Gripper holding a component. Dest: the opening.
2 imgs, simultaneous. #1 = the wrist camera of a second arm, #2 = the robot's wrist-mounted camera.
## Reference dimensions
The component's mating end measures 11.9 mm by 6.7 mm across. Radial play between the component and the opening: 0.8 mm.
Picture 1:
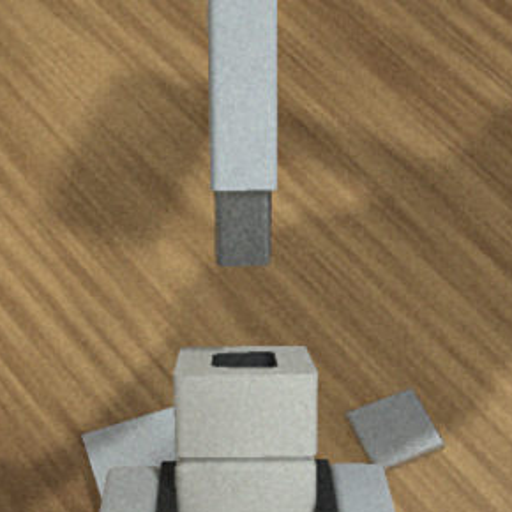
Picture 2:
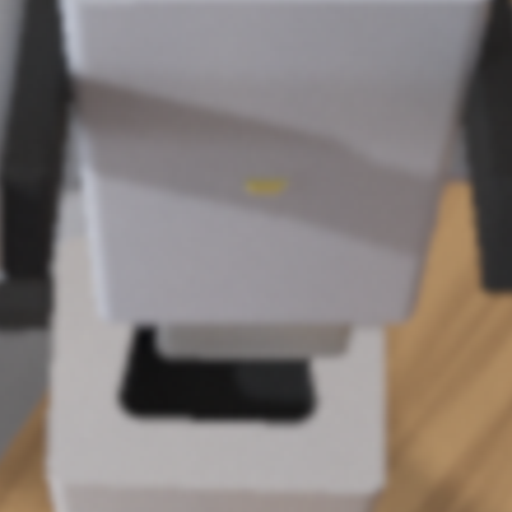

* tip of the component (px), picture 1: [242, 262]
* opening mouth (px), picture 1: [243, 359]
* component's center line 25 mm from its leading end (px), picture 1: [240, 51]
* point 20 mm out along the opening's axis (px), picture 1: [242, 197]
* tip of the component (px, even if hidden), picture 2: [253, 308]
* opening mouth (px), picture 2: [218, 363]
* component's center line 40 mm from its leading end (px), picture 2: [267, 64]
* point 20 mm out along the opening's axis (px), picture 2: [220, 269]
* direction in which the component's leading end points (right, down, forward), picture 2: [0.04, 0.39, 0.92]
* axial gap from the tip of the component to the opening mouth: 1.20 cm
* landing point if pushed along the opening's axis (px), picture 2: [250, 362]
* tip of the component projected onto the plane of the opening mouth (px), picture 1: [242, 356]
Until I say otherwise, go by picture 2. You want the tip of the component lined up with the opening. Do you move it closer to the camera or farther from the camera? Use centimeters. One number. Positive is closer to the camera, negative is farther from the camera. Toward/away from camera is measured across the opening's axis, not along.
0.02
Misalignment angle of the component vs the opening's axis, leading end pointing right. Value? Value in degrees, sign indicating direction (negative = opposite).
0
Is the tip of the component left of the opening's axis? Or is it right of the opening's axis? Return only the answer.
right
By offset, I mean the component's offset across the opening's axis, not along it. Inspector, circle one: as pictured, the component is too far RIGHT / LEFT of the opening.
Right
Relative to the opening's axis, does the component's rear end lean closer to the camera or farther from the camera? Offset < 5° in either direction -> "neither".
neither
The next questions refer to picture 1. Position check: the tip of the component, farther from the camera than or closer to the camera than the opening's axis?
farther
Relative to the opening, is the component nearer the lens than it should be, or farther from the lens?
Farther
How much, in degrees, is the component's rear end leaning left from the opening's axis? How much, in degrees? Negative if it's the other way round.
0
